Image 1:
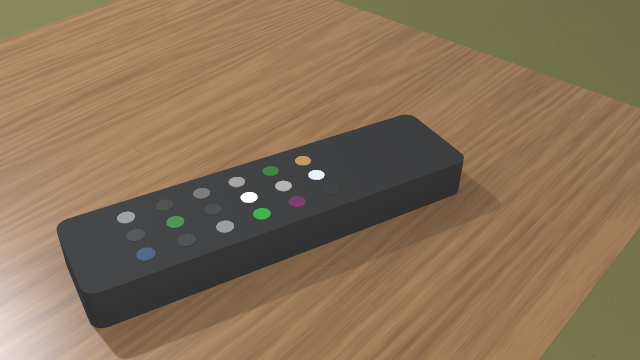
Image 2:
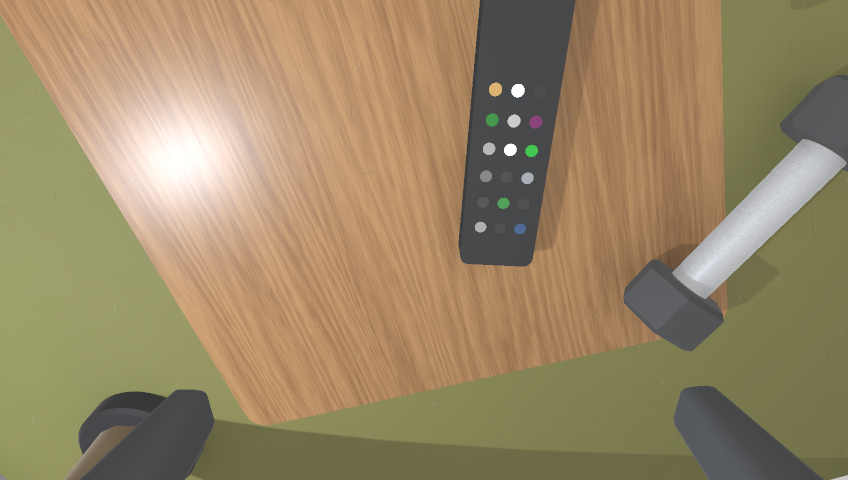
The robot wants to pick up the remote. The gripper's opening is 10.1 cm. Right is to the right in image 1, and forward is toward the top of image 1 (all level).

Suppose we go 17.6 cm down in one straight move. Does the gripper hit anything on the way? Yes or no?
No
